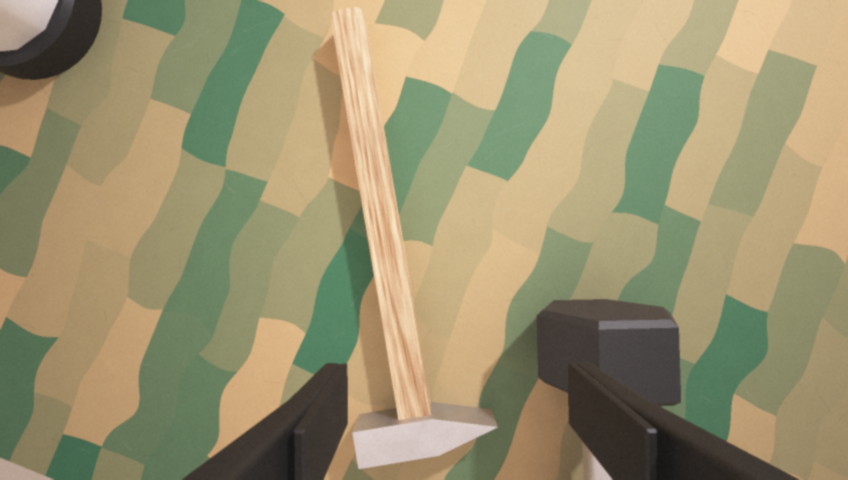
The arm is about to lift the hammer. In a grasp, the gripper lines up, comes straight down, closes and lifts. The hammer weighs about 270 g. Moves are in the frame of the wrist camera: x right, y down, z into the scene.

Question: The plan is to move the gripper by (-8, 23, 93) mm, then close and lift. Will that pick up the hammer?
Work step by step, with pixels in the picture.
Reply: Open fingertips: (368, 363) and (489, 362)
Their height above the table: 10 mm
Way in: clear.
The fingers overlap it by 5 mm from their tips.
Width at the pads: 18 mm
Once gripped, the pads press on it head-on.
Weight: about 270 g
Center of mass: (408, 395), 20 mm horizontally from the middle of where it's gripped
The pads can hold that.
Answer: Yes.

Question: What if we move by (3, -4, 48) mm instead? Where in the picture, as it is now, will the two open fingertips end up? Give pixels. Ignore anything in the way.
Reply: (377, 339) and (531, 338)

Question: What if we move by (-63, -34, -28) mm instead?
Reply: (74, 307) and (362, 306)
